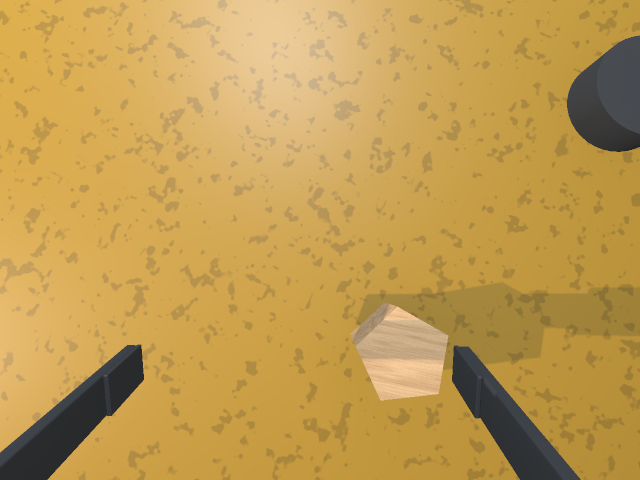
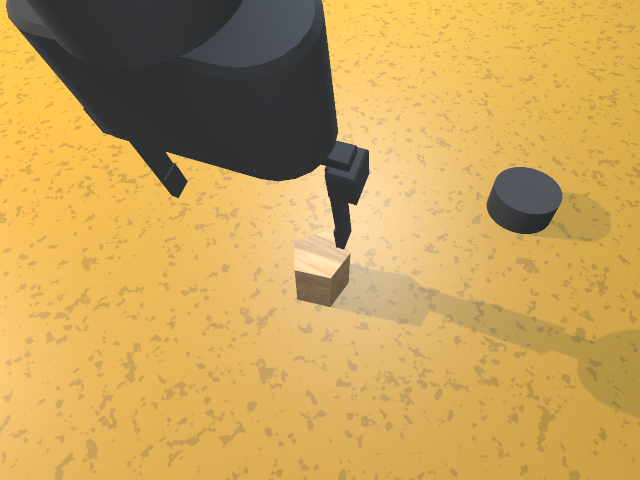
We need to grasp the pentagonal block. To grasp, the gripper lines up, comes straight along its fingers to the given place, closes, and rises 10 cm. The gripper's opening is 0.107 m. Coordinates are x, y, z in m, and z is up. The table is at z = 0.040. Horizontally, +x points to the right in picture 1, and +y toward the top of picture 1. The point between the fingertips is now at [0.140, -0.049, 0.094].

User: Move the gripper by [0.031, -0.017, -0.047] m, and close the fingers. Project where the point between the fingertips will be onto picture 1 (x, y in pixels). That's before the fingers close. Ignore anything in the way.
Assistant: [371, 379]

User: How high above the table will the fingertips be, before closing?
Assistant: 0.008 m

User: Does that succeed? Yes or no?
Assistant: Yes
